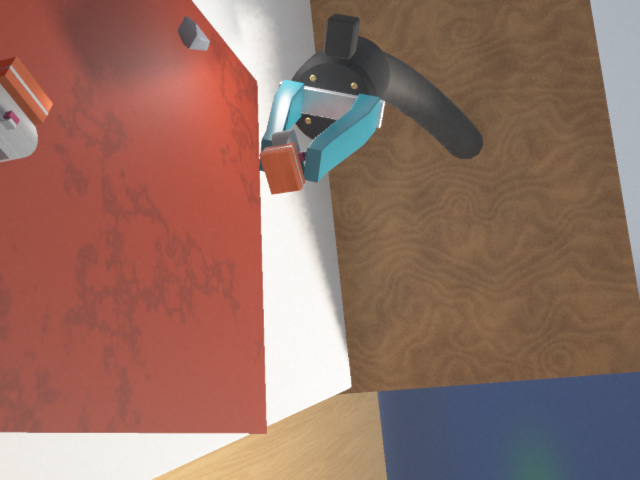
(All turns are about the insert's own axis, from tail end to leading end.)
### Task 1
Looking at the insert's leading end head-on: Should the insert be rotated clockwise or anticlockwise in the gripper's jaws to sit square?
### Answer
clockwise
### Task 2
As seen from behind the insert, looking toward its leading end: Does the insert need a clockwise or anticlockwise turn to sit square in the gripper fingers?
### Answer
anticlockwise
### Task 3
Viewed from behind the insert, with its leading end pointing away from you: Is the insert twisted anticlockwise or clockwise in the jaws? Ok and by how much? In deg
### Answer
clockwise, 22 degrees
